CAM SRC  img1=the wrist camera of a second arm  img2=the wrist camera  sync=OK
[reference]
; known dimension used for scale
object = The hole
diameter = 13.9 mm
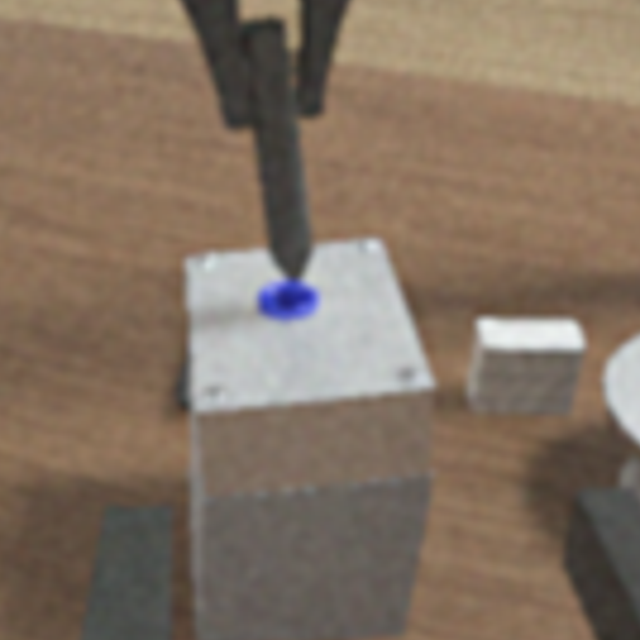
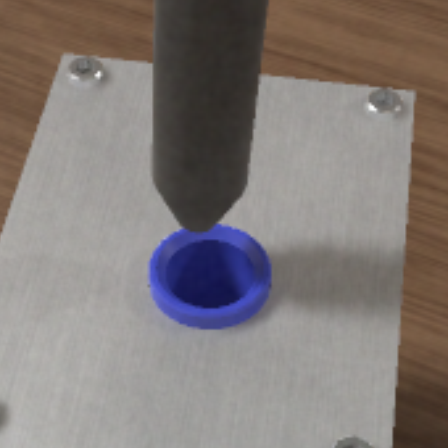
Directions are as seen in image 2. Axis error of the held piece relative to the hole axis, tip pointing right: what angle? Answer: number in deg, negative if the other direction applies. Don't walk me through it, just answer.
-4

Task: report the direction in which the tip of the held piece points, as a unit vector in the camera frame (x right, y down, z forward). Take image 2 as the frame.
[-0.10, 0.53, 0.84]

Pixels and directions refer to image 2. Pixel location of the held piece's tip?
(197, 217)

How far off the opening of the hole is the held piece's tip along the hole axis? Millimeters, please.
8 mm

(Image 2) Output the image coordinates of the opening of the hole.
(210, 267)

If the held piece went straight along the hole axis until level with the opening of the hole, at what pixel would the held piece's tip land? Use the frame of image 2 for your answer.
(198, 254)

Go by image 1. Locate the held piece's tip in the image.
(294, 276)

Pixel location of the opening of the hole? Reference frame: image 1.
(287, 295)

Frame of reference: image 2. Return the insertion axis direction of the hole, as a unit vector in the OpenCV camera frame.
[-0.03, 0.52, 0.85]

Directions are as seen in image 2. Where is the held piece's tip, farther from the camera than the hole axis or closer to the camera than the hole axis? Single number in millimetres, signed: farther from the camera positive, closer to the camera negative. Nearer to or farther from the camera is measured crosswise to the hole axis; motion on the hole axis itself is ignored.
3

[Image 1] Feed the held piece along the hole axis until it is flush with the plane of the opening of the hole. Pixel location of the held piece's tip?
(295, 299)

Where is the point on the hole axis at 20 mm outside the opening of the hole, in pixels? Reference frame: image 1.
(284, 238)

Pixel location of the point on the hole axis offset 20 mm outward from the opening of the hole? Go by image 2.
(208, 170)

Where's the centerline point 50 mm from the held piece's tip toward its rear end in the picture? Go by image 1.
(275, 125)
